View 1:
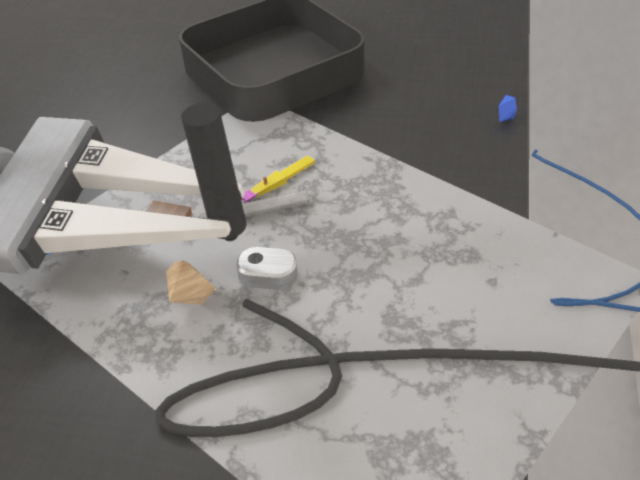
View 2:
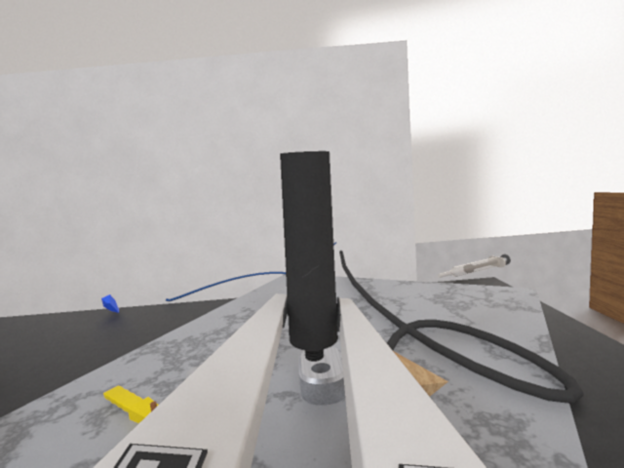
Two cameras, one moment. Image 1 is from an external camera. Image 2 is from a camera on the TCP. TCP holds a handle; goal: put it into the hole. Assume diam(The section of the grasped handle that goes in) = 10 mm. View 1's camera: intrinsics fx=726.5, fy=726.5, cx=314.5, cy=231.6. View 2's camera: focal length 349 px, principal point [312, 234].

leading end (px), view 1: [231, 236]
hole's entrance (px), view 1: [255, 258]
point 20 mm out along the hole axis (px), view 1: [252, 237]
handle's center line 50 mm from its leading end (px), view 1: [217, 181]
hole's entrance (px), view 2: [320, 367]
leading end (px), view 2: [314, 356]
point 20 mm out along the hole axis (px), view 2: [318, 334]
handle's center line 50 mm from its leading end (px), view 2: [309, 261]
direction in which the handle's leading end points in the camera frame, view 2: [0.04, 0.98, 0.19]
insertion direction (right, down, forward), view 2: [0.08, 0.99, 0.15]
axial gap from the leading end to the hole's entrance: 15.5 mm
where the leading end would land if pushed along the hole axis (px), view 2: [316, 384]
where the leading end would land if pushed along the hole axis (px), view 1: [233, 252]

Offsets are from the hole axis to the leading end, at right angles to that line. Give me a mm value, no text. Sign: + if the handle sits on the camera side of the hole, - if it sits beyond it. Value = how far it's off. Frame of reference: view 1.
-8.5

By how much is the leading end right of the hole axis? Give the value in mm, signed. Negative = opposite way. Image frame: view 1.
-13.9

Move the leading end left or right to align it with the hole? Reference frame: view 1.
right

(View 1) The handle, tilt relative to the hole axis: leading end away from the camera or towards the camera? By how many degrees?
away, 1.2 degrees

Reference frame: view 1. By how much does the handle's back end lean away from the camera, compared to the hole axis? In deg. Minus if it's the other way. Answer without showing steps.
-1.2

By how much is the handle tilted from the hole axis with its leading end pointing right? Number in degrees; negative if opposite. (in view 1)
2.8

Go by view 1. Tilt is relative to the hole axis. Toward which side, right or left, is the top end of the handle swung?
left

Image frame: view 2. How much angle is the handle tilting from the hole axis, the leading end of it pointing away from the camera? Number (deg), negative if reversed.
2.2

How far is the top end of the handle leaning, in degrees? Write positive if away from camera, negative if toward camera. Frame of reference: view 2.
-2.2°
